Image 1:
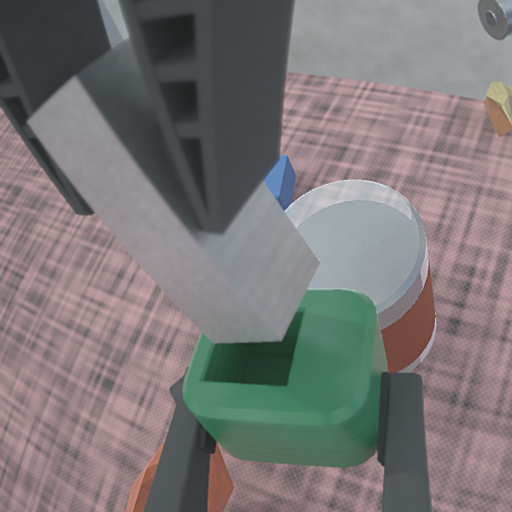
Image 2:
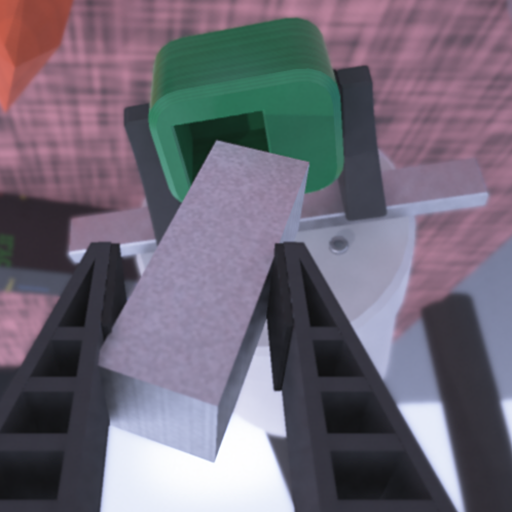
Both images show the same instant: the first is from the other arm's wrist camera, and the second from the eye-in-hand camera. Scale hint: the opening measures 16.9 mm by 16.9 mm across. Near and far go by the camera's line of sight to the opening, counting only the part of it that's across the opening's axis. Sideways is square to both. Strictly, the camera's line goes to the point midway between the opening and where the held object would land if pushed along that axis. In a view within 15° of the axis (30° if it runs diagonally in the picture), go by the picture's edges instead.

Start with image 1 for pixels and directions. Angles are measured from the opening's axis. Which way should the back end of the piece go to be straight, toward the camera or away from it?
Toward the camera, by 15°.
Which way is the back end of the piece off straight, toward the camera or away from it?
Away from the camera, by 15°.
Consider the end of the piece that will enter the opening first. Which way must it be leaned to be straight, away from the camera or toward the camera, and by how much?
Away from the camera, 15°
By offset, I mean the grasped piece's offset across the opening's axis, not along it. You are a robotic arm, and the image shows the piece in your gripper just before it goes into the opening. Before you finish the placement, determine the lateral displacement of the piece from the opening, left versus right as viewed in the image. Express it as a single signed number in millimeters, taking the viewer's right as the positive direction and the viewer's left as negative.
+5 mm
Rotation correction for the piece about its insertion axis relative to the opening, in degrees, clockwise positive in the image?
-12
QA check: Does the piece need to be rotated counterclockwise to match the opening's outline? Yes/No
Yes
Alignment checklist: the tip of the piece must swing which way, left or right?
left
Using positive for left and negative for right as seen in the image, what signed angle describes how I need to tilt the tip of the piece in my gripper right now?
15°
